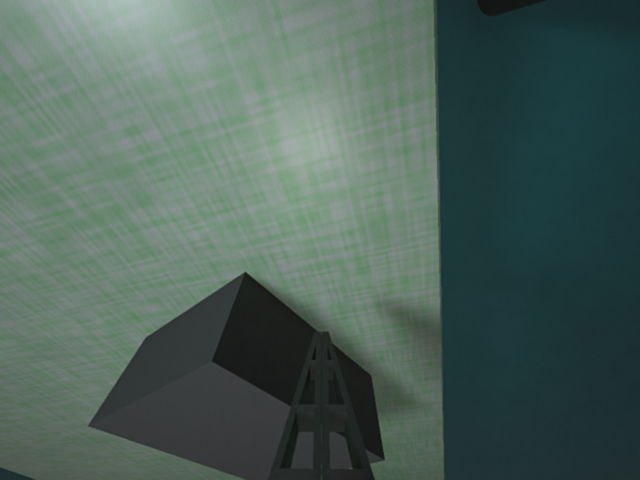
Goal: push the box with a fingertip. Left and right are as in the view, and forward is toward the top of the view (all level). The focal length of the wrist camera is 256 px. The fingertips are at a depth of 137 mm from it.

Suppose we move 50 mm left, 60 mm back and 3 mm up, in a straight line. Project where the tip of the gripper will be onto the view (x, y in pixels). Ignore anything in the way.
(245, 394)

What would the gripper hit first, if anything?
The box

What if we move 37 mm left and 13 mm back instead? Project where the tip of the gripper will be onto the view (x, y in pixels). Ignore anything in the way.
(256, 349)

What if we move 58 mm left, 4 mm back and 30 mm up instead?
(192, 398)

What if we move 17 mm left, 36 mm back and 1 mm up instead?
(293, 373)
